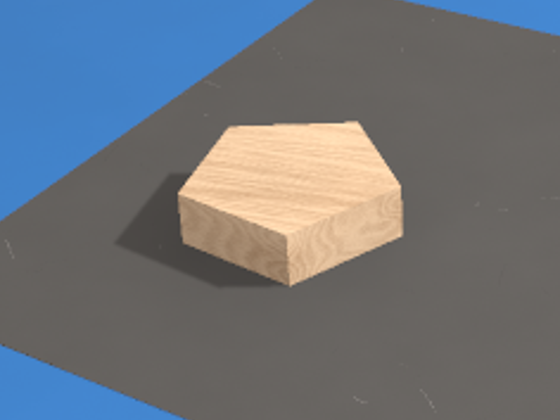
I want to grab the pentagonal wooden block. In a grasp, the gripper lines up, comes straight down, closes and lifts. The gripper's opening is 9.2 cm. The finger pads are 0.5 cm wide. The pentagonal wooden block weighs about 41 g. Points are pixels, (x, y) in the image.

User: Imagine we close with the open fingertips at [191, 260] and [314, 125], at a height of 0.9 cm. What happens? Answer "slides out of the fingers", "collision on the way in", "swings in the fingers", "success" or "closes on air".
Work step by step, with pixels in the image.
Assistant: Way in: clear.
The fingers overlap it by 1.1 cm from their tips.
Width at the pads: 5.7 cm
Once gripped, the pads press on it about 20° from head-on.
Weight: about 41 g
Center of mass: [292, 195], 1.4 cm horizontally from the middle of where it's gripped
The pads can hold that.
Answer: success
